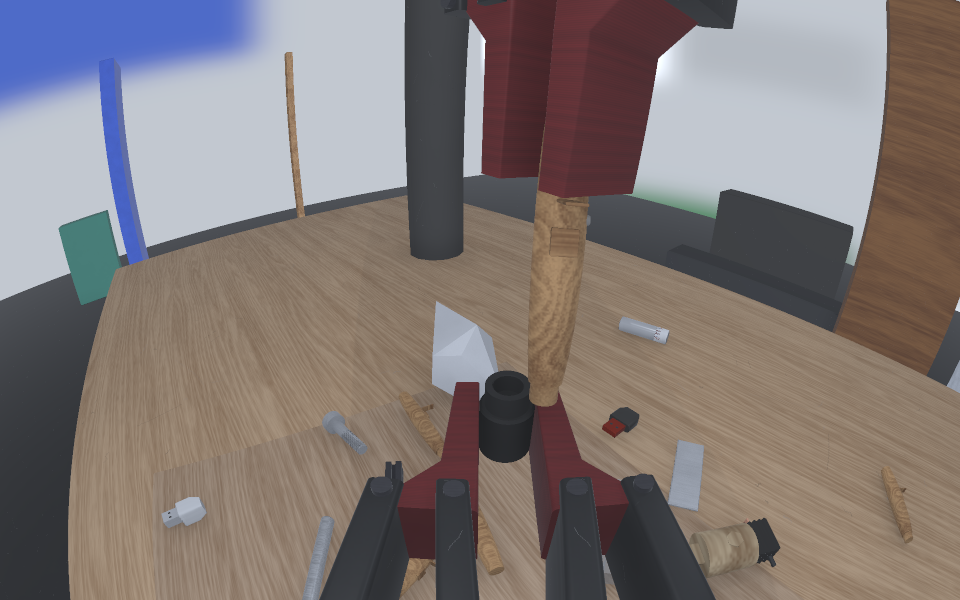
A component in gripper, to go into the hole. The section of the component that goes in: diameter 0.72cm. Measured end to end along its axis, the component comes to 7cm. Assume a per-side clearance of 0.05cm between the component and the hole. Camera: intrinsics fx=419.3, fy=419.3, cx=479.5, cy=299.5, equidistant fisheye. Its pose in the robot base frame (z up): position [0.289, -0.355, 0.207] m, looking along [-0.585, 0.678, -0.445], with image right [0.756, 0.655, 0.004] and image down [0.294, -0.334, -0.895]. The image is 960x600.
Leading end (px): [542, 399]
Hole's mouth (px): [508, 385]
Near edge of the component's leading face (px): [542, 406]
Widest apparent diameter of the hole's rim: 31 px
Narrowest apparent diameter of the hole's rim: 20 px
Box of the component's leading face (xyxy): [528, 392, 557, 406]
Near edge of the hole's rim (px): [506, 395]
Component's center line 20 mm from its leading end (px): [551, 324]
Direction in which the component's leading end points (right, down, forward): [-0.04, 0.96, 0.29]
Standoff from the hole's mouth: 1 mm
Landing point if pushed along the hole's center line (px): [542, 403]
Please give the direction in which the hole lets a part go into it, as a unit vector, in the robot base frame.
[-0.03, 0.03, -1.00]
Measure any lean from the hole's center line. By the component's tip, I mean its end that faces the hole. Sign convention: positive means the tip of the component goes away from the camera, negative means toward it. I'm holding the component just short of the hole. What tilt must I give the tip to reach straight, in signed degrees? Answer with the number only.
12
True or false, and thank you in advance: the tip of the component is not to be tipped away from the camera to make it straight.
False
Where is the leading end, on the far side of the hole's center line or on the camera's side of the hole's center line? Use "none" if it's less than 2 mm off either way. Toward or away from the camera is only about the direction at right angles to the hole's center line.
Camera's side
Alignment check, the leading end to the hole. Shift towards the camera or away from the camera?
Away
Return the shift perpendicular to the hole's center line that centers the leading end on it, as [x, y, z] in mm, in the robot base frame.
[-11.0, 0.2, 0.4]
